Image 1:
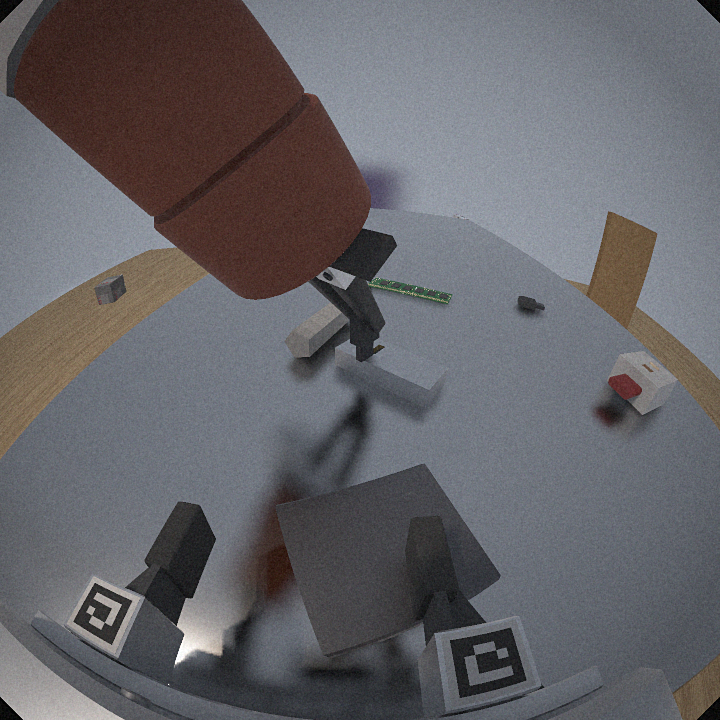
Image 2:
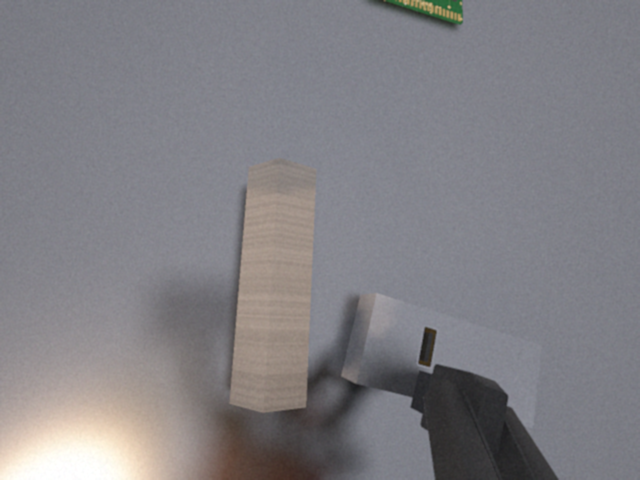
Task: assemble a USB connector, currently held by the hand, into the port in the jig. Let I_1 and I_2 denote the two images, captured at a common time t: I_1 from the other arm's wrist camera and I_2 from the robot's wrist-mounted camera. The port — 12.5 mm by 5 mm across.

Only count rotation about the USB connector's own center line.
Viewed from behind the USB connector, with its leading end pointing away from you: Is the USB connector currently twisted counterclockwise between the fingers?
yes
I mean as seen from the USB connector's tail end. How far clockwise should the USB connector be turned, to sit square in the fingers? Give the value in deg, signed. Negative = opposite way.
3
